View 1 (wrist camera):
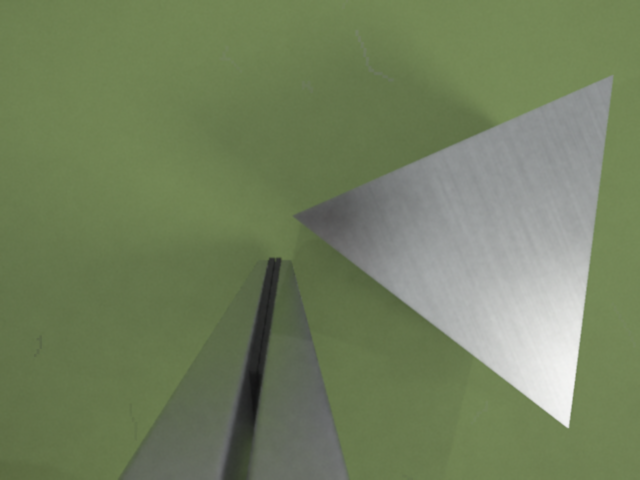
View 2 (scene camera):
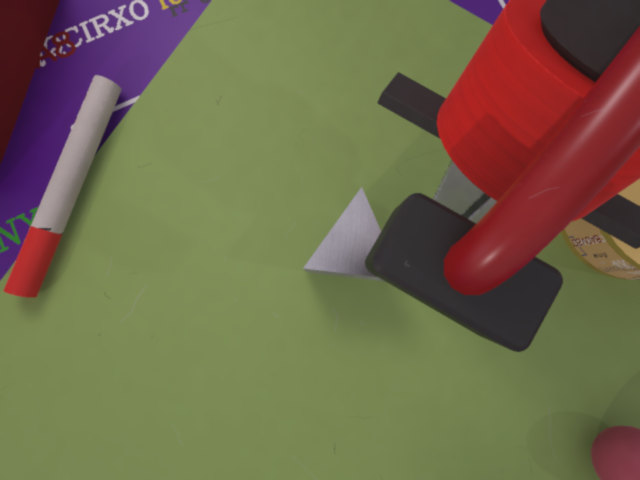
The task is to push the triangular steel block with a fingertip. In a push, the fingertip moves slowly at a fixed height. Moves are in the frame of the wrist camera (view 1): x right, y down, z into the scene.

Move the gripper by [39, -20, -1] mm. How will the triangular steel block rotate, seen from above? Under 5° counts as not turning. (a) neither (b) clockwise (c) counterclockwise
b

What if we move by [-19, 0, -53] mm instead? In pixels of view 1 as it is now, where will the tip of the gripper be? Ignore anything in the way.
[70, 334]

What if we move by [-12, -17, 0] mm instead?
[223, 213]
